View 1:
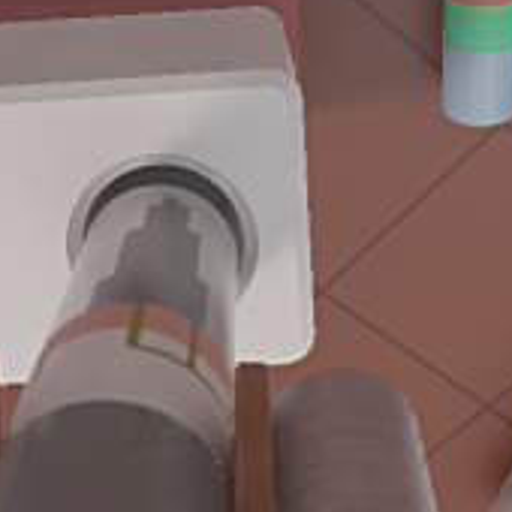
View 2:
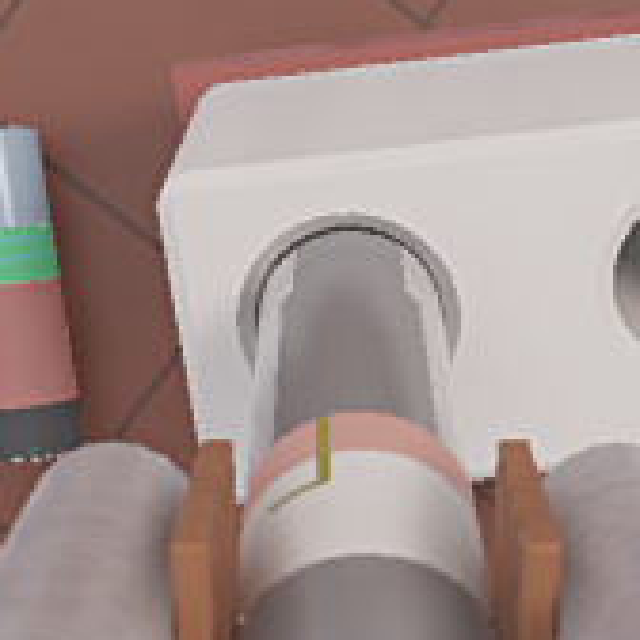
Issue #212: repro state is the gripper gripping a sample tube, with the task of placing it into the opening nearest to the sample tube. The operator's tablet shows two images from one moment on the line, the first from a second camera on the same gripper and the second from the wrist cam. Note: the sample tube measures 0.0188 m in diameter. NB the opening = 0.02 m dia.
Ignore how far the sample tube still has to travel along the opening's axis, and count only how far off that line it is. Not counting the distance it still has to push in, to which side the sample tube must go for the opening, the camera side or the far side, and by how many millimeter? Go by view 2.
To the far side, 1 mm.
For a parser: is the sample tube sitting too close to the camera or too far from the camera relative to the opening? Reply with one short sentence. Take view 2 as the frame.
It is too close to the camera.
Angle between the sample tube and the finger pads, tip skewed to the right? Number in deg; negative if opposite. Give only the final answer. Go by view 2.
-1
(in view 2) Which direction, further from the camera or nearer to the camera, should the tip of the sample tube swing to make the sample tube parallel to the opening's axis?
Further
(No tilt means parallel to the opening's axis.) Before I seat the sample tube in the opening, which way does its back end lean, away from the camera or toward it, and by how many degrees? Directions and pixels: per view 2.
Away from the camera, by 3 degrees.
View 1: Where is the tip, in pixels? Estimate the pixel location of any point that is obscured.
[161, 257]
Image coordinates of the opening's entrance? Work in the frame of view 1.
[162, 247]
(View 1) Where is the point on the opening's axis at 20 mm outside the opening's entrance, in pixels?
[156, 307]
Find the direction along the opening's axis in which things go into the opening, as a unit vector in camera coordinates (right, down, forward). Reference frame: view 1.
[-0.05, -0.43, 0.90]
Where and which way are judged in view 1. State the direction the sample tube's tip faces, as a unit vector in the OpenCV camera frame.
[-0.03, -0.38, 0.92]
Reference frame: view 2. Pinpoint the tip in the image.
[350, 313]
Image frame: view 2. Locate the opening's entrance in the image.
[348, 322]
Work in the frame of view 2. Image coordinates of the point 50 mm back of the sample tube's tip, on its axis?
[360, 547]
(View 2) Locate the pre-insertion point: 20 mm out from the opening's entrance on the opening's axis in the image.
[347, 391]
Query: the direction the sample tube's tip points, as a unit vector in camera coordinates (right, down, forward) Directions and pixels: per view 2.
[-0.02, -0.47, 0.88]
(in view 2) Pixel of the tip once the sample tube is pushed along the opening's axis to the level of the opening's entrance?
[350, 311]
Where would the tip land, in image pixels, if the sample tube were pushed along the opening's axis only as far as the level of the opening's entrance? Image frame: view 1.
[161, 256]
